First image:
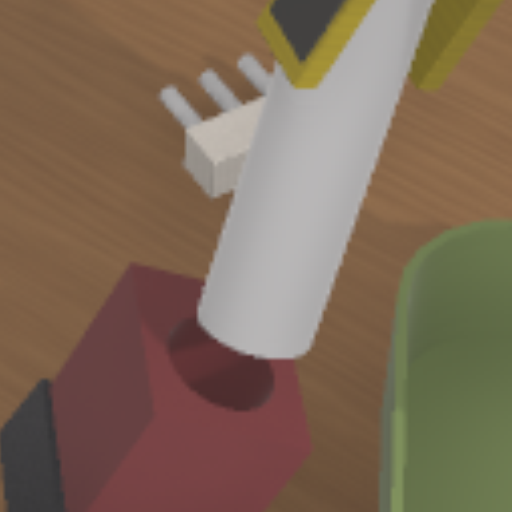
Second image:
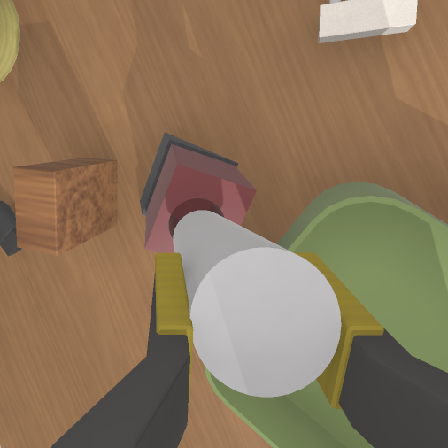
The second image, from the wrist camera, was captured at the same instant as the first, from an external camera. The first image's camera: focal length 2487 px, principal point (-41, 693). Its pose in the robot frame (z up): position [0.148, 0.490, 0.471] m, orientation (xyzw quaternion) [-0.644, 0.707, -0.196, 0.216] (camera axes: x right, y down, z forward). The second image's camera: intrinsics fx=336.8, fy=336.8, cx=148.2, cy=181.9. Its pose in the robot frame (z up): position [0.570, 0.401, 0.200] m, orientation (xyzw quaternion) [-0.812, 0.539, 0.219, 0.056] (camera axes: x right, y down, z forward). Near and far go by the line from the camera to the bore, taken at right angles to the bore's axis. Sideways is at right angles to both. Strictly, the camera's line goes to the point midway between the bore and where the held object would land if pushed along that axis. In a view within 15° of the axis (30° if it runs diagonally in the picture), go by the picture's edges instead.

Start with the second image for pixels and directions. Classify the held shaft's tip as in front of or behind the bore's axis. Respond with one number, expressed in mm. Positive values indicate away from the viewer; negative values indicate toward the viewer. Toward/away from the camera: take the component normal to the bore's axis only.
1.2
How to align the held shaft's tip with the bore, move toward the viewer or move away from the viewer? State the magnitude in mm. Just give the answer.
Toward, 1.2 mm
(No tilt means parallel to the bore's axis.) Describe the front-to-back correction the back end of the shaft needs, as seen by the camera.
Leaning away from the camera
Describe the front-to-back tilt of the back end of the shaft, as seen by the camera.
Leaning toward the camera
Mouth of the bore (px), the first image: (221, 363)
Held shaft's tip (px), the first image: (254, 327)
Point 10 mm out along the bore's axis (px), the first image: (242, 334)
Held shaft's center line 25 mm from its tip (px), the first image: (288, 226)
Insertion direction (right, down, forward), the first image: [-0.38, 0.54, 0.75]
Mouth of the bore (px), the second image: (196, 224)
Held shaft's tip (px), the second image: (202, 239)
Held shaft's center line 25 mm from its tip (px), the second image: (210, 250)
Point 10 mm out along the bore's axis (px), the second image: (199, 234)
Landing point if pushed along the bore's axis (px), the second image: (198, 226)
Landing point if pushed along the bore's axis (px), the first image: (225, 366)
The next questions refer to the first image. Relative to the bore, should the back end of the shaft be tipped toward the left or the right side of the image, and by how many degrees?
Toward the right side, 15.8 degrees
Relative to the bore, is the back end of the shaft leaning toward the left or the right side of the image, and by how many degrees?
Toward the left side, 15.8 degrees
